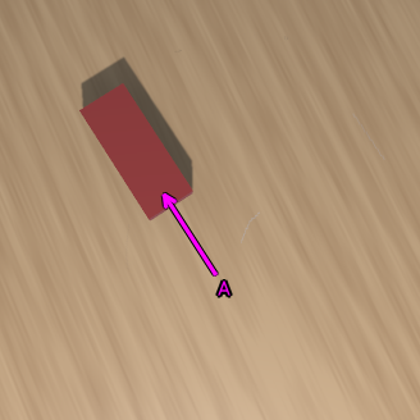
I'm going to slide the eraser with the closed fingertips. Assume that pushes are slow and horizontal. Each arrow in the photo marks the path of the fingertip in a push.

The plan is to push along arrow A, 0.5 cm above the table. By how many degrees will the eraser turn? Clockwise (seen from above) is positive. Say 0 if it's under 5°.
0
